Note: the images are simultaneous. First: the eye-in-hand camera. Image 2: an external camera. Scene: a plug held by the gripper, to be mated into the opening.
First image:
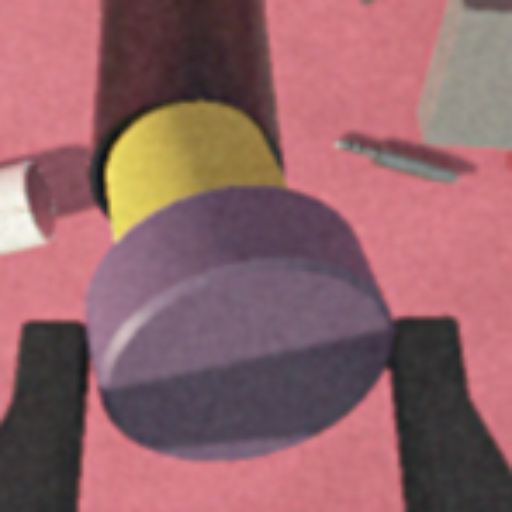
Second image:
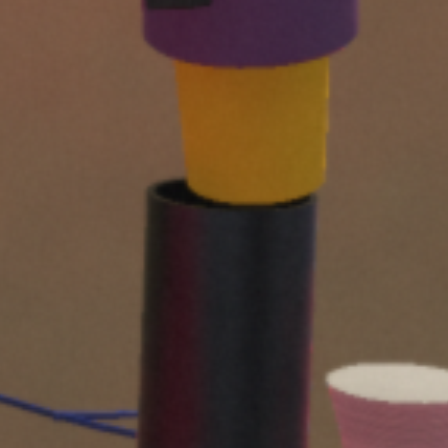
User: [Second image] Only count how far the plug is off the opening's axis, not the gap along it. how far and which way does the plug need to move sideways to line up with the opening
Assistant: 3.9 mm left

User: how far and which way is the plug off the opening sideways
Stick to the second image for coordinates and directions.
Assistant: 3.9 mm right

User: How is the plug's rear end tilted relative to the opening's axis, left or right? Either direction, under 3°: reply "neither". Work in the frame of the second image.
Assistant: left

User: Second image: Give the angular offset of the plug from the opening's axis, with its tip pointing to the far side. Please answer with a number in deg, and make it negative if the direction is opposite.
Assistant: 9.2

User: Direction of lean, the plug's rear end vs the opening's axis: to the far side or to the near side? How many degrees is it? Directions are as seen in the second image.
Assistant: near side, 9.2°

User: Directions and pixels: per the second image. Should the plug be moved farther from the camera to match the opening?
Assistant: Yes
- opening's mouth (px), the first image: (187, 179)
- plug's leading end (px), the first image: (188, 169)
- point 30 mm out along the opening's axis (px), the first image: (190, 328)
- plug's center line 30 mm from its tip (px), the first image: (233, 317)
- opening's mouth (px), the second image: (232, 193)
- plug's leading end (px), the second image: (255, 179)
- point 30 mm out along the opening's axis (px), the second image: (239, 16)
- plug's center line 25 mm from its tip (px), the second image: (251, 36)
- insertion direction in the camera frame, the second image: [-0.04, 1.00, 0.04]
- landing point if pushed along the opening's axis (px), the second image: (255, 197)
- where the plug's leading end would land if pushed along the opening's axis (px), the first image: (187, 156)
